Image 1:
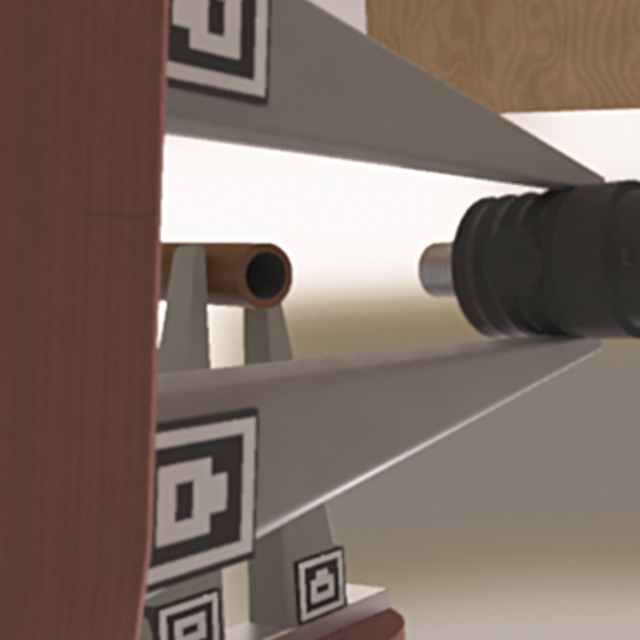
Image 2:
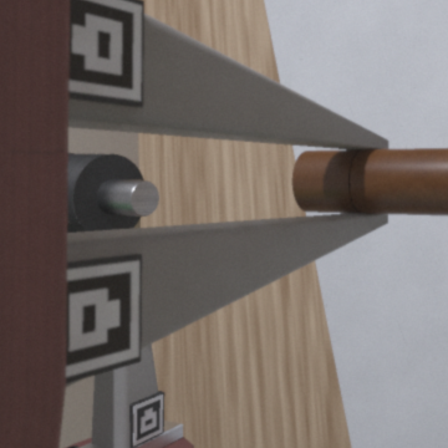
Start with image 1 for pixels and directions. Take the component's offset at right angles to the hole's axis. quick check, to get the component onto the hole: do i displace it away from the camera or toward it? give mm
away from the camera, 6.1 mm
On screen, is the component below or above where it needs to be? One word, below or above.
above
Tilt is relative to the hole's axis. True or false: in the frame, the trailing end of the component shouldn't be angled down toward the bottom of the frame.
False
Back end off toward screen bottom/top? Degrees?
Toward screen top, 3.8°
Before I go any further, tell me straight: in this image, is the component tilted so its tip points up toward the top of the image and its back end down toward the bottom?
No
